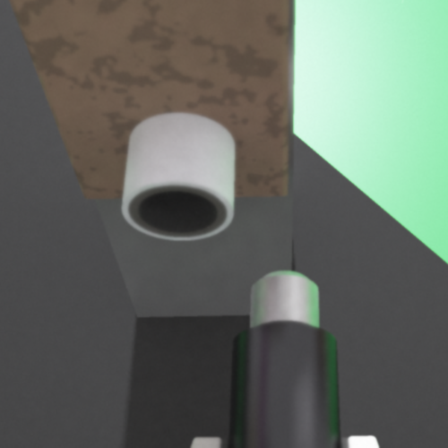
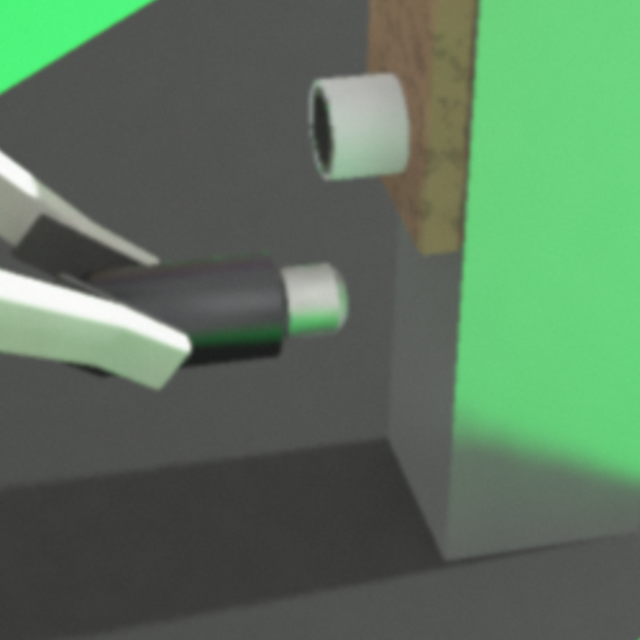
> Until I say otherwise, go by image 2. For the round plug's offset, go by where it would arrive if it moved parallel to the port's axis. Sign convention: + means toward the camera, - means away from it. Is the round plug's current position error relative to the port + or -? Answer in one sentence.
The error is +.

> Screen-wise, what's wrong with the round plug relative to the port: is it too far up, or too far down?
It's too far down on the screen.

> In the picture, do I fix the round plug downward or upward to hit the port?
Fix it upward in the picture.

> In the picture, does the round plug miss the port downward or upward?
It misses downward in the picture.
